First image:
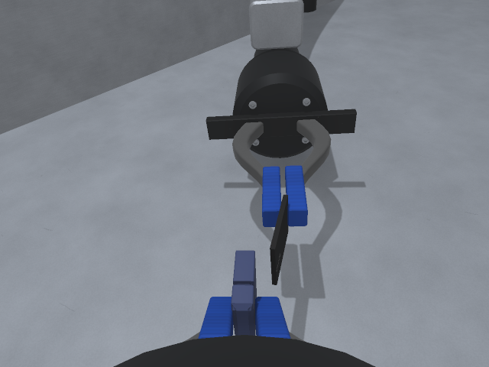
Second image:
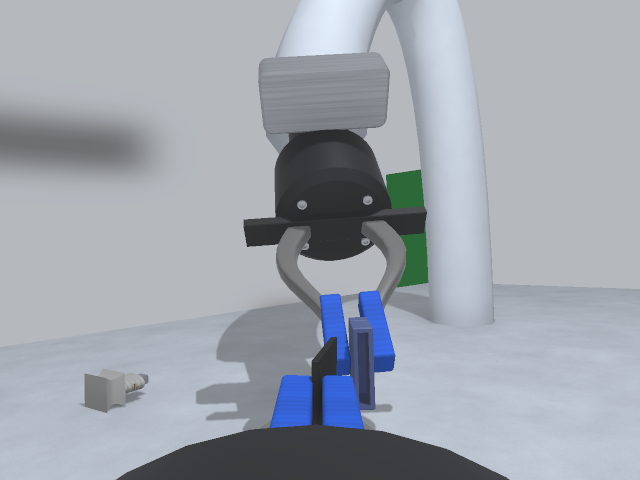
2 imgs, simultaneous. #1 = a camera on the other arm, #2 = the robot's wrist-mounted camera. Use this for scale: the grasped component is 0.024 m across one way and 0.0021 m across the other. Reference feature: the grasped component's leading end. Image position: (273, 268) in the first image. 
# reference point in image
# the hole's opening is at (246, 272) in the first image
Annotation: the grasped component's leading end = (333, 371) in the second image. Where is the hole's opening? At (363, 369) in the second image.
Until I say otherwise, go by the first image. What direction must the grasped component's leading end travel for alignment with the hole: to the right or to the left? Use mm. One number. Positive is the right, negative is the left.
-11

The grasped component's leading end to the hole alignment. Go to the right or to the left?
Left

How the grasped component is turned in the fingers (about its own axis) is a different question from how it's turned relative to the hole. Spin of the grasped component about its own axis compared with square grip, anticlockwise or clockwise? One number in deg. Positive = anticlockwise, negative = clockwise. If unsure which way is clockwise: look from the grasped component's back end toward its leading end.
0

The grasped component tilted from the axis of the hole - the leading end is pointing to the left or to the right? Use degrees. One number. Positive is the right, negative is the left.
-11

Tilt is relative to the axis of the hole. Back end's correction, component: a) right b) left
b

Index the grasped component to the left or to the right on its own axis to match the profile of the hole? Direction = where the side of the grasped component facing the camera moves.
Right
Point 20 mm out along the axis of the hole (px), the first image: (248, 235)
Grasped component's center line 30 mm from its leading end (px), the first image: (285, 216)
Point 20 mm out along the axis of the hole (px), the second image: (370, 387)
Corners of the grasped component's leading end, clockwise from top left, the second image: (331, 336), (337, 337), (336, 405), (330, 405)
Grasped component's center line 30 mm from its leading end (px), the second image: (316, 401)
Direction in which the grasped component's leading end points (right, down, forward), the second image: [0.20, -0.01, 0.98]
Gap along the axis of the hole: 2 mm
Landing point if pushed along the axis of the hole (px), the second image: (333, 369)
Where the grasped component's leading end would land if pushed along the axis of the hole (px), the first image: (273, 272)
